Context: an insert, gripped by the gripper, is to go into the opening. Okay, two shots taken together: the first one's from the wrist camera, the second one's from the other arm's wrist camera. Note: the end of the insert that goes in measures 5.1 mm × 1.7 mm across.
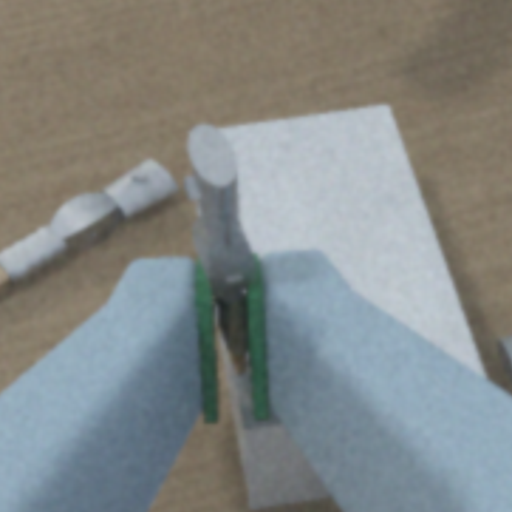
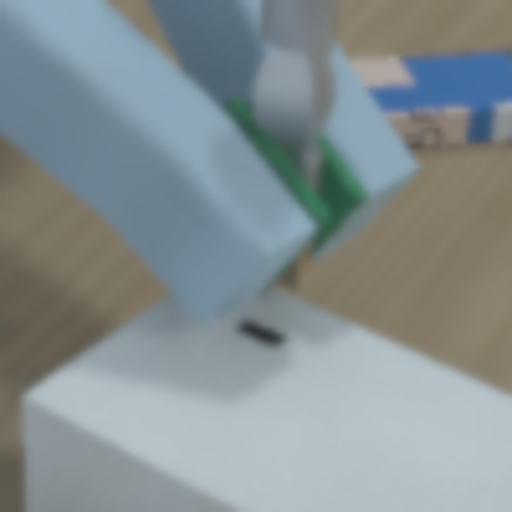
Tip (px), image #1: [237, 360]
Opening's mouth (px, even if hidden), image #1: [288, 347]
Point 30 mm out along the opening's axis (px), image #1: [284, 196]
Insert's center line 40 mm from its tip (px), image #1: [212, 156]
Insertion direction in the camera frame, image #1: [0.05, 0.65, 0.76]
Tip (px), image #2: [283, 282]
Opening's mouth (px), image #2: [260, 333]
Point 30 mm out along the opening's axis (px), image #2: [277, 93]
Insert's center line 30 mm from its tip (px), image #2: [297, 39]
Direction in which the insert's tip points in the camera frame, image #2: [-0.03, 0.87, 0.49]
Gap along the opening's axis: 2 mm
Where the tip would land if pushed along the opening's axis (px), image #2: [282, 296]
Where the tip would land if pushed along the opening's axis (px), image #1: [238, 369]
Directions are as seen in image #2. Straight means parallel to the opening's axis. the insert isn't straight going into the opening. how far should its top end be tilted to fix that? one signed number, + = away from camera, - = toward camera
-2°
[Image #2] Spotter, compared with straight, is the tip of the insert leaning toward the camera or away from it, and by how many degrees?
Toward the camera, 2°
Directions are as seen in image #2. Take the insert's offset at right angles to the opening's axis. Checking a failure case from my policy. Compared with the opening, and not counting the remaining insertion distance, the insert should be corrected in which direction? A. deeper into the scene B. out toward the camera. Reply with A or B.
B
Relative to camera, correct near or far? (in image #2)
Near
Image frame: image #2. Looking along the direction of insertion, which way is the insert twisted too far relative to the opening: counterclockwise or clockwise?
counterclockwise
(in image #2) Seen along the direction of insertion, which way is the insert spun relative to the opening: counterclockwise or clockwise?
It's spun counterclockwise.
